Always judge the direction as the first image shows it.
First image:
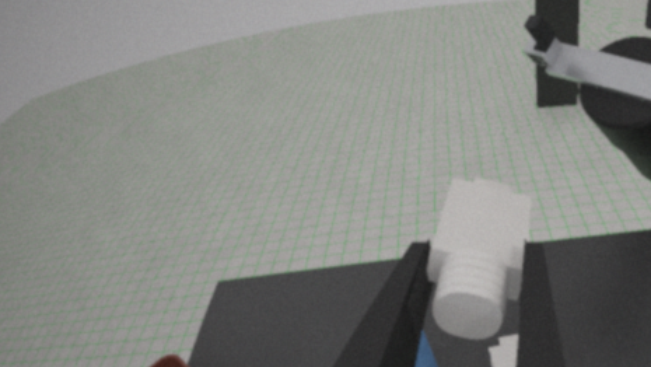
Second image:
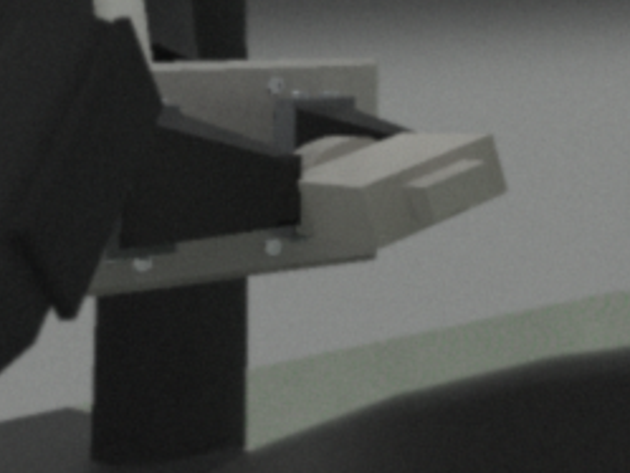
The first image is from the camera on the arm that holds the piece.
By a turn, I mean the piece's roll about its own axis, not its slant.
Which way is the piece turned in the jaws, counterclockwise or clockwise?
clockwise
